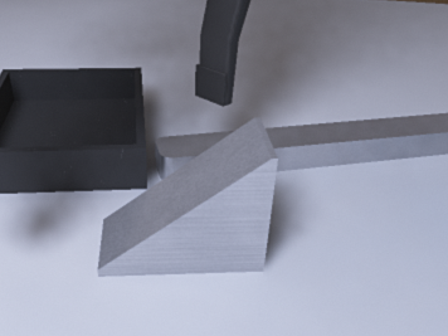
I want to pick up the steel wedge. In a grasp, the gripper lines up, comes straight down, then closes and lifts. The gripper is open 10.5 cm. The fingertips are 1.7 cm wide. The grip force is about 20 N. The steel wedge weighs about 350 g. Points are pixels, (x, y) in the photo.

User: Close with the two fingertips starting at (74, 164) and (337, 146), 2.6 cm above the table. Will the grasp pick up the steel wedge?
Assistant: No
